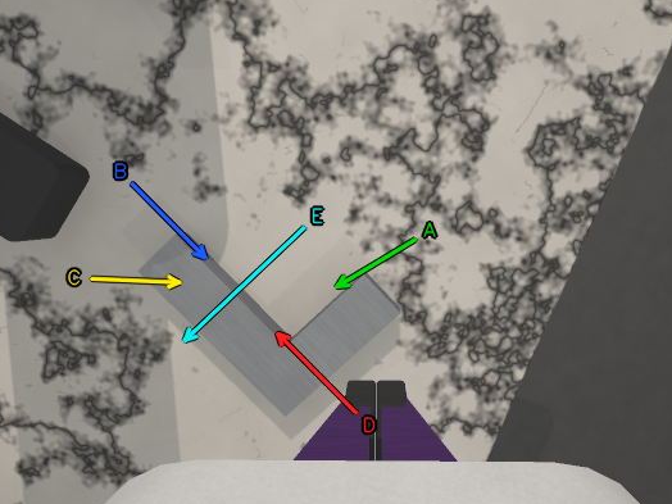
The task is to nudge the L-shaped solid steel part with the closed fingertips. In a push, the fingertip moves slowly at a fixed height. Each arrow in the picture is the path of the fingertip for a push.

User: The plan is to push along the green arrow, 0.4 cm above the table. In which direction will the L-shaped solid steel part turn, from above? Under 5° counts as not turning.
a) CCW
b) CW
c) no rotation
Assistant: c

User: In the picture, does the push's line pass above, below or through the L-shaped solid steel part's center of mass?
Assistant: Through it

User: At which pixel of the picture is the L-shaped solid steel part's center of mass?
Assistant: (273, 325)

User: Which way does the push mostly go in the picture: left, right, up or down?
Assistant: left

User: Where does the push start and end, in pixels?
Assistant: From (415, 239) to (337, 286)
